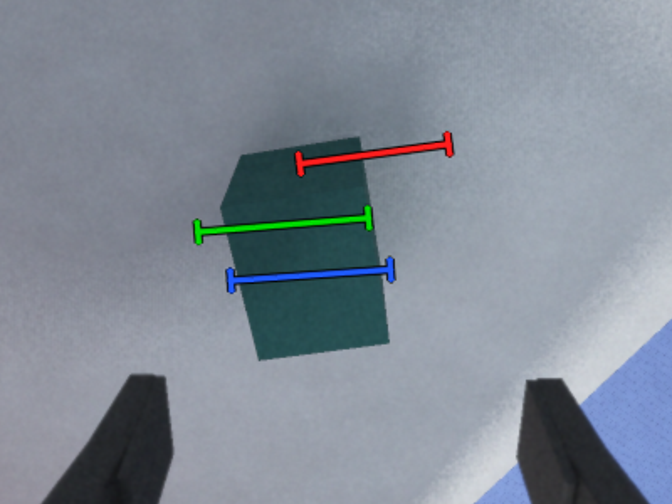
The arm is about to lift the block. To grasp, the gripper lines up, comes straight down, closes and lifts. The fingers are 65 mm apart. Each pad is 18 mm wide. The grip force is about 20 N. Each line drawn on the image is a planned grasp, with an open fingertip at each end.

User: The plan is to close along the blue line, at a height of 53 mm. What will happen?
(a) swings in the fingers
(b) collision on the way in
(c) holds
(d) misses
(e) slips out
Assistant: c
